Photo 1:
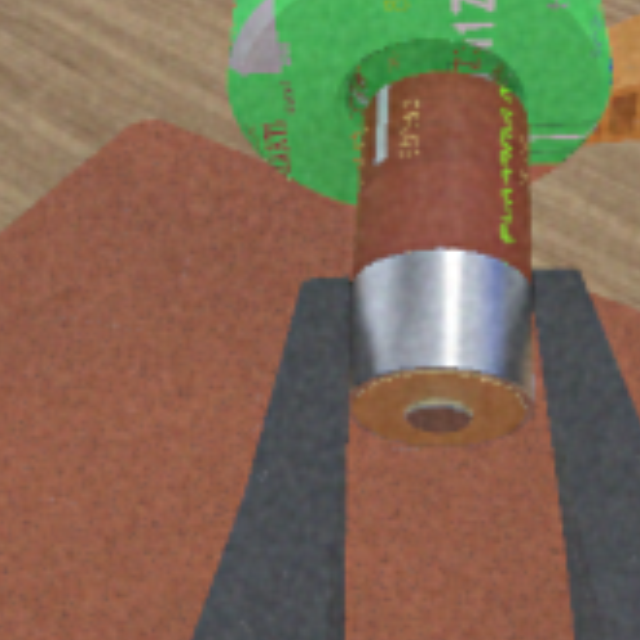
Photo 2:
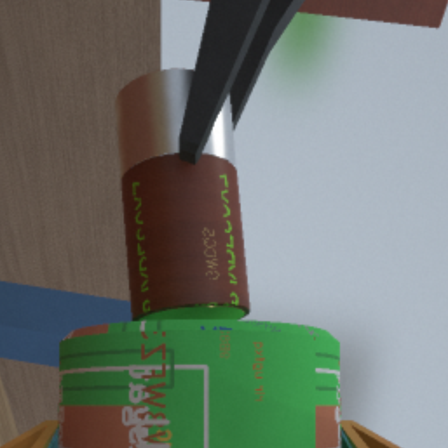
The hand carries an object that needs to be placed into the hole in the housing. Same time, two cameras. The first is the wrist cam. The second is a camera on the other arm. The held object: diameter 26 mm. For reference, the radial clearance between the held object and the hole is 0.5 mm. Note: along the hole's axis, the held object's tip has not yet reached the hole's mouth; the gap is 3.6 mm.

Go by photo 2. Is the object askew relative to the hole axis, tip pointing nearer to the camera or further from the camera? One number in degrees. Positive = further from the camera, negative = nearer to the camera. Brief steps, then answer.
Tip at (191, 318)
50 mm back along its center line: (172, 102)
If it were straight, that would be at (191, 94)
The difference has a component of 6.8 px further from the camera
At about 2.23 px/mm, that's 6.8 / 2.23 = 3.0 mm
Its tail end leans asin(3.0 / 50) = 3° that way, so its tip points nearer to the camera
Final answer: -3

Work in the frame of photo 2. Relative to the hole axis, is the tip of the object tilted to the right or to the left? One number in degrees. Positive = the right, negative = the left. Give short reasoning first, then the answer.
Tip at (191, 318)
50 mm back along its center line: (172, 102)
If it were straight, that would be at (191, 94)
The difference has a component of 19.3 px to the left
At about 4.48 px/mm, that's 19.3 / 4.48 = 4.3 mm
Its tail end leans asin(4.3 / 50) = 5° that way, so its tip points to the right
Final answer: 5

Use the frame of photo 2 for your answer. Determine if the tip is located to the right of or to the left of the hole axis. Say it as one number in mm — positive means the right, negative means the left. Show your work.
Tip at (191, 318), hole at (191, 336)
Gap along the axis ≈ 3.6 mm
Pushed straight in, it lands at (191, 335)
Its miss has a component of 0.2 px to the left
Scale that way ≈ 4.54 px/mm
Offset = 0.2 / 4.54 = 0.0 mm
Final answer: 0.0

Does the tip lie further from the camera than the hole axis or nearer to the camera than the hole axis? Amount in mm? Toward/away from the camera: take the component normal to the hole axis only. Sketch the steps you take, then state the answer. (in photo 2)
Photo 2: tip at (191, 318), hole at (191, 336)
Photo 1: tip at (445, 122), hole at (430, 106)
Let g be the gap along the axis, d the offset away from photo 2's camera, and s the offset to the right in photo 2
s ≈ 0.0 mm
In photo 2 it looks 3.8 mm out along the axis: 0.99 g - 0.11 d = 3.8
In photo 1 it looks 2.3 mm across the axis (right is positive): -1.0 d + 0.01 s = 2.3
Solving: g = 3.6 mm, d = -2.3 mm
Final answer: 2.3 mm nearer
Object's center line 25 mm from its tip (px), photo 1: (442, 257)
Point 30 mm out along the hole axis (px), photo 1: (437, 257)
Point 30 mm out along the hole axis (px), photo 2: (191, 202)
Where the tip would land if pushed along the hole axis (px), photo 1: (444, 105)

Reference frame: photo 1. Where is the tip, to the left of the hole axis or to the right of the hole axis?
Right

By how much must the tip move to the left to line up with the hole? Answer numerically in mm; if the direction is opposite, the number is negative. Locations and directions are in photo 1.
2.3
